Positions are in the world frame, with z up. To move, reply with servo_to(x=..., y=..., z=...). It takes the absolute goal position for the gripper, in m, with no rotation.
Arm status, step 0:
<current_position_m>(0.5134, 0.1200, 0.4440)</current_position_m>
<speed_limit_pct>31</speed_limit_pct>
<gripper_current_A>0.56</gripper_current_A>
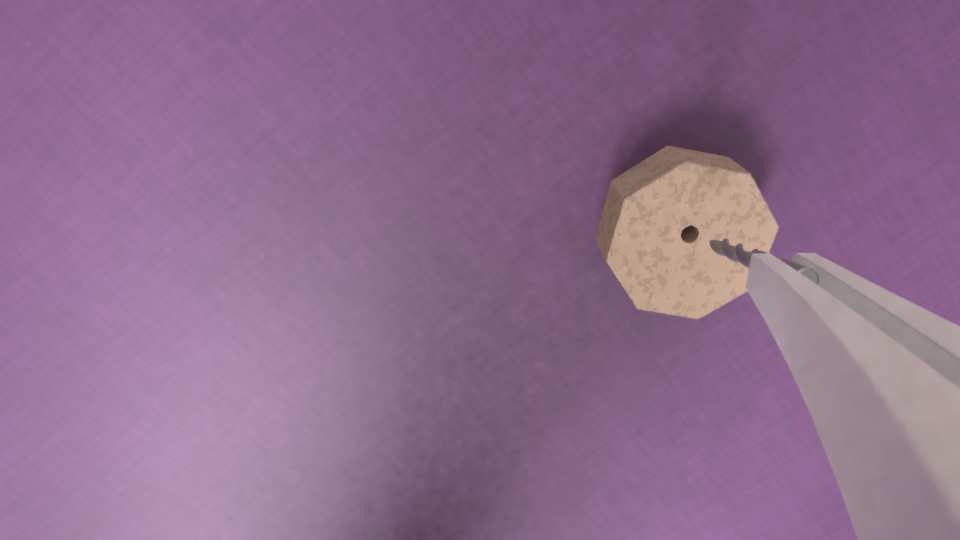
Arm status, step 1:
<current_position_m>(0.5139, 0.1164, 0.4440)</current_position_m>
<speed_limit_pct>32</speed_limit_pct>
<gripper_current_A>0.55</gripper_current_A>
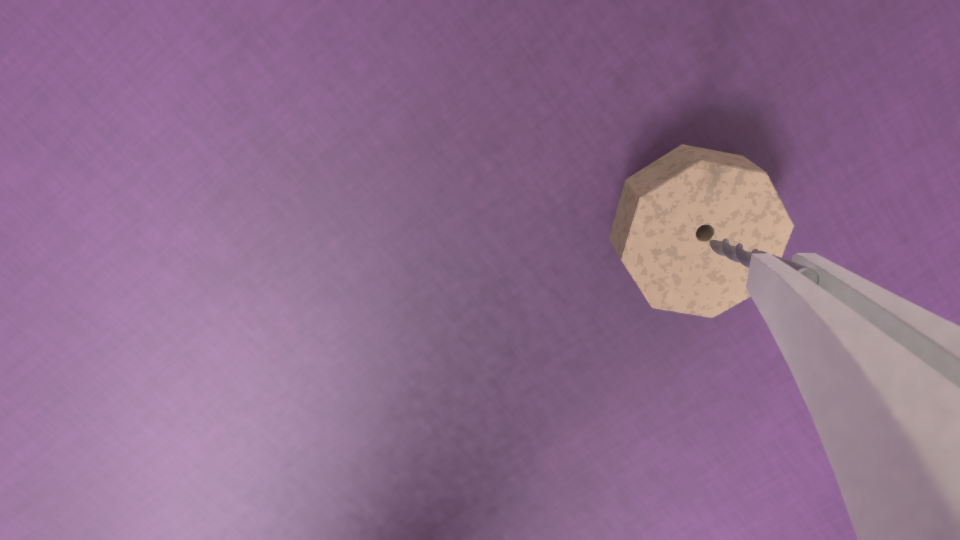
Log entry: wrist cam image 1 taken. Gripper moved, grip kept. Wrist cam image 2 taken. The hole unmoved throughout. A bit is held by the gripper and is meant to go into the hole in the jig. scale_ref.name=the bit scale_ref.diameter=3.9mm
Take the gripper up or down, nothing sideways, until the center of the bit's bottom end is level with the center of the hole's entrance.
servo_to(x=0.5139, y=0.1164, z=0.4307)
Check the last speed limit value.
32%
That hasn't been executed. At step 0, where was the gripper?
(0.5134, 0.1200, 0.4440)
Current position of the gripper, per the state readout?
(0.5139, 0.1164, 0.4440)
